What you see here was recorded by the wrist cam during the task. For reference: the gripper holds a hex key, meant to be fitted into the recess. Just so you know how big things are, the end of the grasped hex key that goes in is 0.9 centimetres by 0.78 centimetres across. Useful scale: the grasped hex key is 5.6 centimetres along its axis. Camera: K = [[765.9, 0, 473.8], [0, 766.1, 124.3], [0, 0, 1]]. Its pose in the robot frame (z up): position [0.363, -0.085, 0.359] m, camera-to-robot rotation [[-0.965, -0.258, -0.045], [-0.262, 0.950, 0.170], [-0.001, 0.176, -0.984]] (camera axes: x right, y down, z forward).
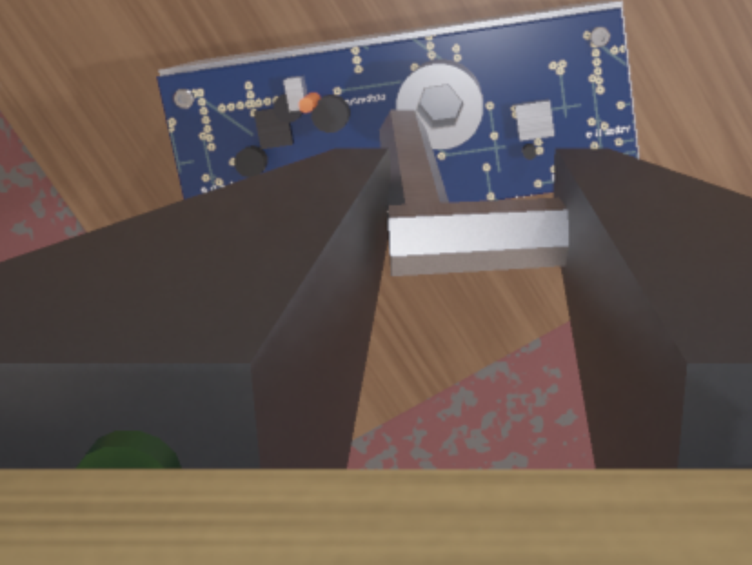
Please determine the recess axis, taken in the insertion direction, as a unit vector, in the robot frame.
[0.00, 0.00, -1.00]
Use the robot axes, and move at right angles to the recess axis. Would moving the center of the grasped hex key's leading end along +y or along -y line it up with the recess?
-y
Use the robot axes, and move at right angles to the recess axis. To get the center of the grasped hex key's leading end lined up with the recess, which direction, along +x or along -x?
-x
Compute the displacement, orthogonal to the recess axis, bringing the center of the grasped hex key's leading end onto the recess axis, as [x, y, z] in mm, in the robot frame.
[-5.7, -4.3, 0.0]
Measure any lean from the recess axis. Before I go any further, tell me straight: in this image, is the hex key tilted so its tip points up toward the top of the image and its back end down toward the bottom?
Yes
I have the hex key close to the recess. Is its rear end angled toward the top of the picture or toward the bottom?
Bottom
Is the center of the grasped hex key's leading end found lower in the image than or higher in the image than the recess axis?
Lower
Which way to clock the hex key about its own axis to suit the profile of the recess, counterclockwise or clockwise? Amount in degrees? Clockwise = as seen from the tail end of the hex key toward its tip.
Counterclockwise, 8 degrees
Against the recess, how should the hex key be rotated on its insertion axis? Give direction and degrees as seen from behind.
Anticlockwise 8°
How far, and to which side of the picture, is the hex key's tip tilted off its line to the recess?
8° to the left
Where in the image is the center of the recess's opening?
(439, 107)
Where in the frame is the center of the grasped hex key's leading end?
(402, 128)
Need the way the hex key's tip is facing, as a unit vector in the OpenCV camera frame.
[-0.14, -0.27, 0.95]
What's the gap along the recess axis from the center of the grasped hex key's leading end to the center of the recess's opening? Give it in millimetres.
Unclear when looking along the axis: about 0 to 14 mm. A side view would help.
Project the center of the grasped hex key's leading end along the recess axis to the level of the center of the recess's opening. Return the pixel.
(407, 119)
